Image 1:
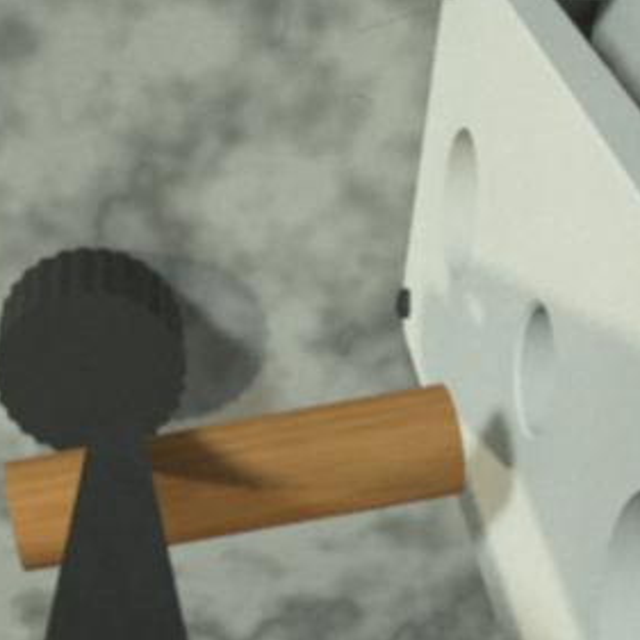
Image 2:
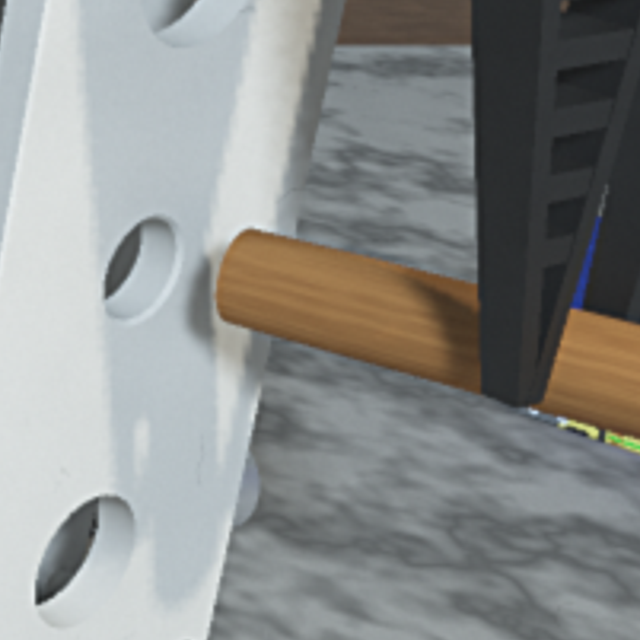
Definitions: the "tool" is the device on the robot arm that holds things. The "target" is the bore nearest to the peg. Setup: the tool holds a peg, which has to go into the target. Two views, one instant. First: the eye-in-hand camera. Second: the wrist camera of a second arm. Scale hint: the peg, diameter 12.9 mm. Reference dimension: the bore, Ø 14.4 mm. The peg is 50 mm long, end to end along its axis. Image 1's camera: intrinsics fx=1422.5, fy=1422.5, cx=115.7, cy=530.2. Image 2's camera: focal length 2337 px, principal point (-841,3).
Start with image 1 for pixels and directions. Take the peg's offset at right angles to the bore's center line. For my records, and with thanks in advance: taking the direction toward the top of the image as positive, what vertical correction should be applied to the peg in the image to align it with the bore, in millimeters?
+8 mm
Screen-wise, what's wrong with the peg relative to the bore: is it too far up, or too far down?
It's too far down on the screen.
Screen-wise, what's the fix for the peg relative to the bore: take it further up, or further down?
Take it further up on the screen.
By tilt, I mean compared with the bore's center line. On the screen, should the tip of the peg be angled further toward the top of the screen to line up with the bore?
No
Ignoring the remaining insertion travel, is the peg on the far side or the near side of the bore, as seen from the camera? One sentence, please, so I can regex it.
It is on the far side.
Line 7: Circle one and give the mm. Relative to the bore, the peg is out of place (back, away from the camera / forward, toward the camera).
Back, away from the camera, 3 mm
